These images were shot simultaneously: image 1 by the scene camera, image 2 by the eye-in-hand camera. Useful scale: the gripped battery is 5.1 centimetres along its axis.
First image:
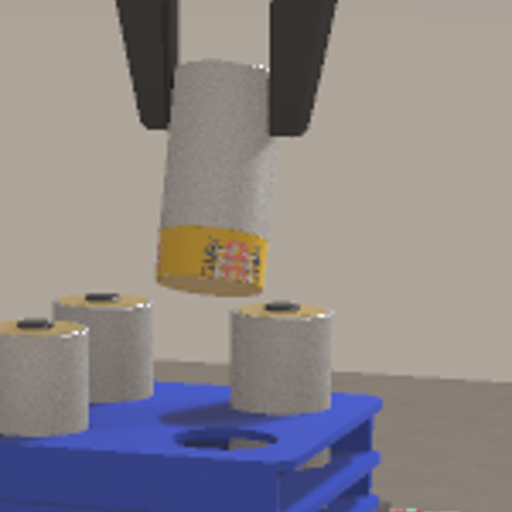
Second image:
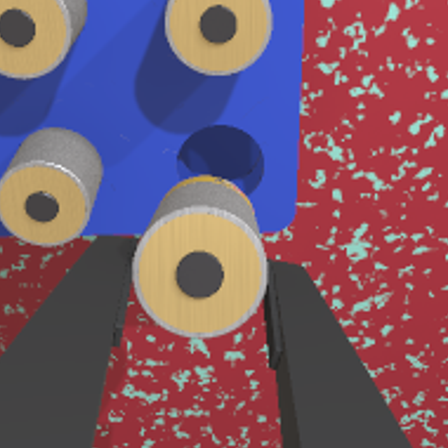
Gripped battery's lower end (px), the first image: (208, 287)
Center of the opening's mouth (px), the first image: (223, 439)

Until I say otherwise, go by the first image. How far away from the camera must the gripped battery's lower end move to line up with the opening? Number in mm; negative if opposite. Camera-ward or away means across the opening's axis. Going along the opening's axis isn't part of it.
-1.0
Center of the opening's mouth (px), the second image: (220, 166)
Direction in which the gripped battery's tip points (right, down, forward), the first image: [-0.10, 0.99, 0.06]
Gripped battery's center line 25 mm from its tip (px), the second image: (203, 246)
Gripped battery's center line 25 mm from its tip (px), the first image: (219, 181)

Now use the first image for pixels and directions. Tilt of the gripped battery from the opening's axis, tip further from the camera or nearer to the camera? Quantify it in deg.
18° nearer

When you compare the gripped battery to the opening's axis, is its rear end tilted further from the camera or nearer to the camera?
Further
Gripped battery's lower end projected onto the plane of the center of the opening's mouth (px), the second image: (206, 167)

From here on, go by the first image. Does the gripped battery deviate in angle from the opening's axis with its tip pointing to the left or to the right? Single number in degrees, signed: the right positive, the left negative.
-5

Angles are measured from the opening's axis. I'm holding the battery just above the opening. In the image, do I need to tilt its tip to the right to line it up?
Yes
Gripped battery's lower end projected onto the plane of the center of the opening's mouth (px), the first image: (207, 438)
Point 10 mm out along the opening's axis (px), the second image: (220, 180)
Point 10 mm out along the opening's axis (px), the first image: (224, 397)
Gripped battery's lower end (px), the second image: (205, 225)
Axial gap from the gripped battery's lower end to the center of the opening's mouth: 36.1 mm

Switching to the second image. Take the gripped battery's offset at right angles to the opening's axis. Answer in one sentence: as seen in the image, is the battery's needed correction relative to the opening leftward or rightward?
Its needed correction is rightward.
